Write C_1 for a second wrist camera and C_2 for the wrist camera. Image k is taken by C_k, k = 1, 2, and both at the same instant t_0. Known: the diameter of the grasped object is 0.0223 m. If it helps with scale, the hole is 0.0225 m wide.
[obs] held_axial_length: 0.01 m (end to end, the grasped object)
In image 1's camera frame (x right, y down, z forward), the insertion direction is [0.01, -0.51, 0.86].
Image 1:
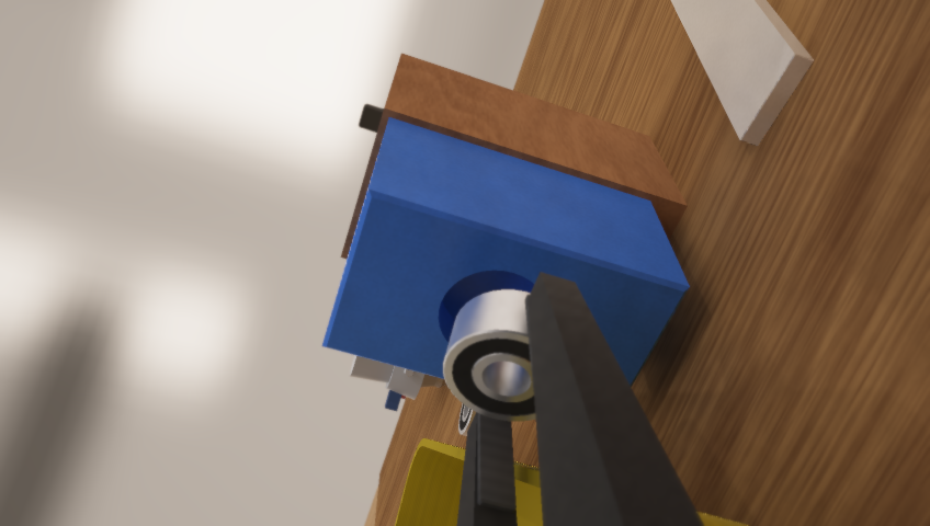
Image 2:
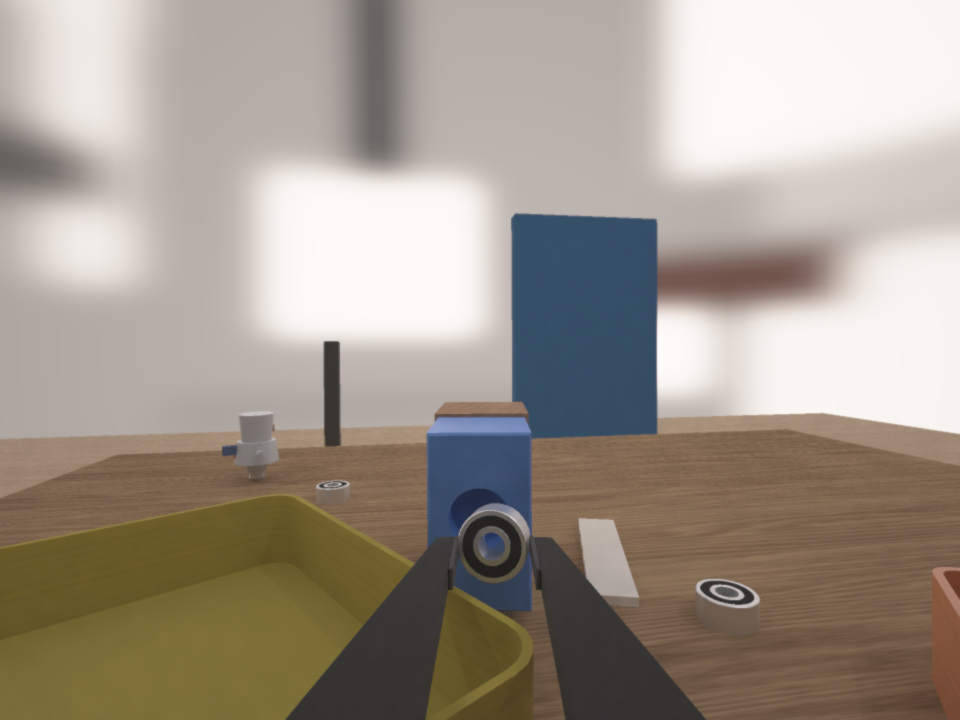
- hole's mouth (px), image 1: (494, 317)
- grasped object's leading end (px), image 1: (514, 337)
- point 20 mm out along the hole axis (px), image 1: (496, 382)
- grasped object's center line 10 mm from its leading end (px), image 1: (506, 377)
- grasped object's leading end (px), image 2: (497, 537)
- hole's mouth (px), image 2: (479, 519)
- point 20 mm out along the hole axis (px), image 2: (477, 540)
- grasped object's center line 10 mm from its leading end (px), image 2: (491, 546)
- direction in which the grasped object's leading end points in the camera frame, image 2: [0.19, 0.10, 0.98]
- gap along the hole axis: 14.0 mm
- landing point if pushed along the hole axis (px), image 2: (496, 522)
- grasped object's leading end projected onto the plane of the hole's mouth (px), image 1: (510, 294)
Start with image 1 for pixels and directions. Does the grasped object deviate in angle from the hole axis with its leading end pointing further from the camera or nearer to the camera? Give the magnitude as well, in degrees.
nearer, 7 deg
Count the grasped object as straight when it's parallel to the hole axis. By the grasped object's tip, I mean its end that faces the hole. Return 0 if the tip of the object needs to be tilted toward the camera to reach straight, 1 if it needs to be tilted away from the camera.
1
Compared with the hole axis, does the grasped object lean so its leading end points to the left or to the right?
right
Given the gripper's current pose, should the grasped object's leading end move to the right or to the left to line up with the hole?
left
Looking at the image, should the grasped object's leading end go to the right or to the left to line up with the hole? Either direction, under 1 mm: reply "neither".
left
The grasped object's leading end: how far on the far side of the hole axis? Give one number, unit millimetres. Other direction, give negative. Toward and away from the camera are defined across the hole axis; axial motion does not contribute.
-5.3
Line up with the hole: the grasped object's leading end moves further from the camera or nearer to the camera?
further
